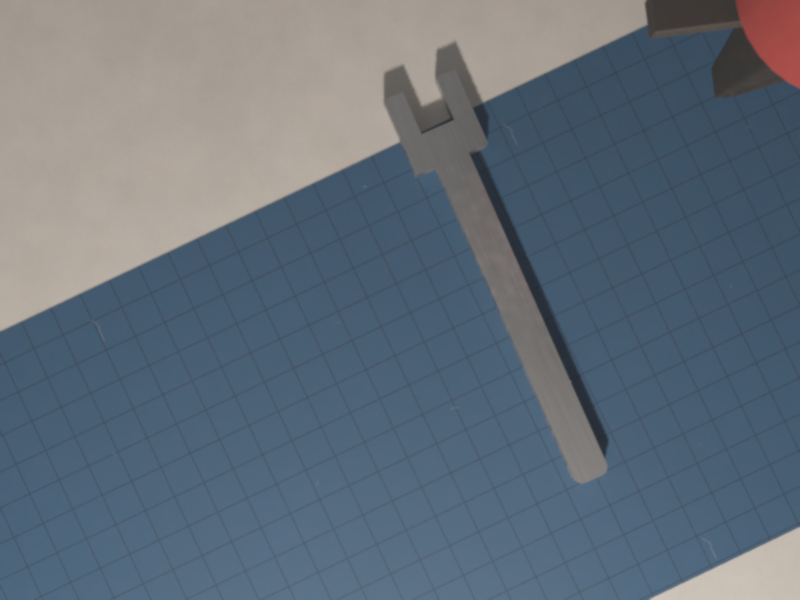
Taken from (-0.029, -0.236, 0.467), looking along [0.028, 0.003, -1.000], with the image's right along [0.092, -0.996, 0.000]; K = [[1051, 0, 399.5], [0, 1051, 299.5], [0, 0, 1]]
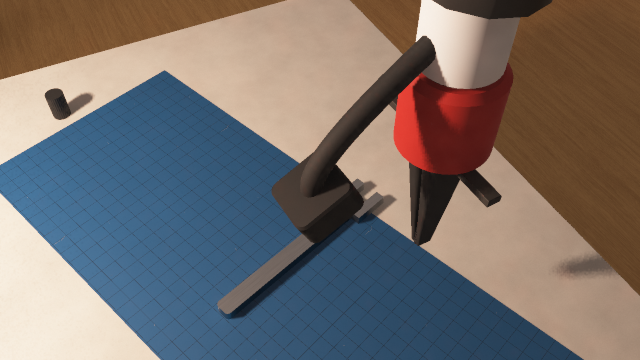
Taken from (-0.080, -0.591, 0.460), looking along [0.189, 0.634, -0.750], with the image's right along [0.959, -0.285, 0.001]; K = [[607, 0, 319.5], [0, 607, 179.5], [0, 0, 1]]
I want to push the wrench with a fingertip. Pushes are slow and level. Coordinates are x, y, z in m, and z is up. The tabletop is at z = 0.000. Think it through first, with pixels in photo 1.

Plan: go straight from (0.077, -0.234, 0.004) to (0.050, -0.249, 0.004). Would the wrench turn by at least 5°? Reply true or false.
Center of mass: (497, 263)
Path: (420, 89) to (448, 152)
The line of the push goes through the center of mass.
That leaves almost no lever to turn it.
Answer: false
